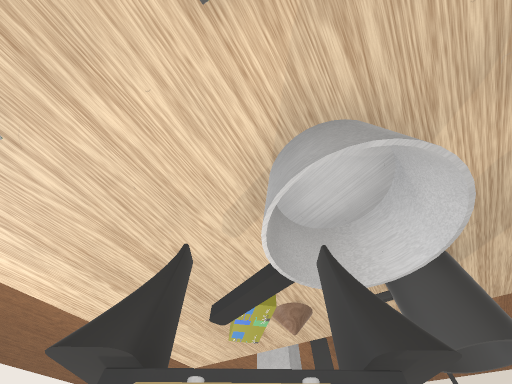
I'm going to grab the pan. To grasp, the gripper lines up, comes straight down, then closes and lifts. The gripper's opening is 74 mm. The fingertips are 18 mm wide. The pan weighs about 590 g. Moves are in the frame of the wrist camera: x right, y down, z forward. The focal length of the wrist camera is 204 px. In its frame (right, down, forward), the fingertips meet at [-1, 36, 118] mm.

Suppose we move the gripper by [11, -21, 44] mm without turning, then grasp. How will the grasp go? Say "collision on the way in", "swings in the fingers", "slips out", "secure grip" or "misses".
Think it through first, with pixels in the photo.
Open fingertips: [222, 210] and [315, 211]
Their height above the table: 44 mm
Way in: clear.
The fingers overlap it by 25 mm from their tips.
Width at the pads: 6 mm
Once gripped, the pads press on it head-on.
Weight: about 590 g
Center of mass: [333, 204], 61 mm horizontally from the middle of where it's gripped
The pads can hold that.
Answer: secure grip

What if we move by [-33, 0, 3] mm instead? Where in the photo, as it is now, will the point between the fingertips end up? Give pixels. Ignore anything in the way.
[199, 252]

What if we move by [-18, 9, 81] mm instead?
[237, 237]
